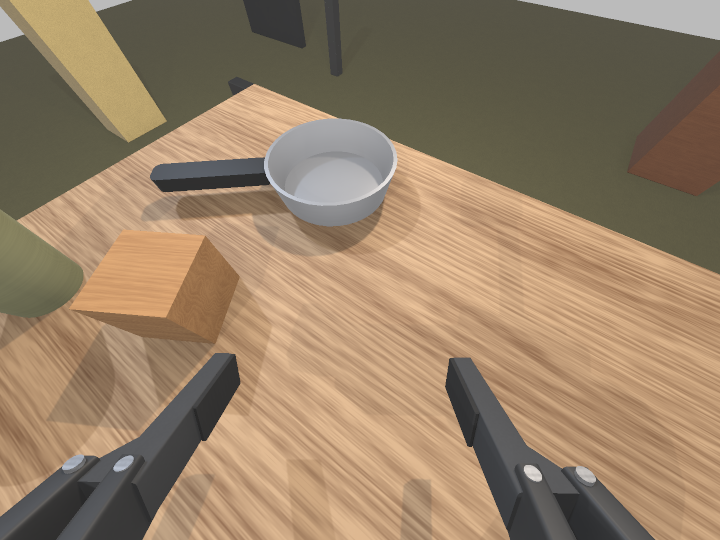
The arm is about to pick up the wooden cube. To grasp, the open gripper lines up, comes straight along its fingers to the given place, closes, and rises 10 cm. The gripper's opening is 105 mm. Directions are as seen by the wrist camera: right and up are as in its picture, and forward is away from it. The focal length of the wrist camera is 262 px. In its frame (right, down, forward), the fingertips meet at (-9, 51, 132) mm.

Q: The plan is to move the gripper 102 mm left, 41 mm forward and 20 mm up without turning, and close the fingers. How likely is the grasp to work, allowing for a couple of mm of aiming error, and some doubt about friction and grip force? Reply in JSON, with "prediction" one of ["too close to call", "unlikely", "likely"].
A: {"prediction": "likely"}

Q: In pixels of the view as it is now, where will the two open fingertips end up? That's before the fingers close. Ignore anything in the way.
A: (113, 315) and (270, 317)

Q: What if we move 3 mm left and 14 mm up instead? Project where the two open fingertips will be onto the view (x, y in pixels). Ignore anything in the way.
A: (232, 340) and (440, 344)

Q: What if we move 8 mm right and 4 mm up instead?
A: (255, 360) and (463, 364)
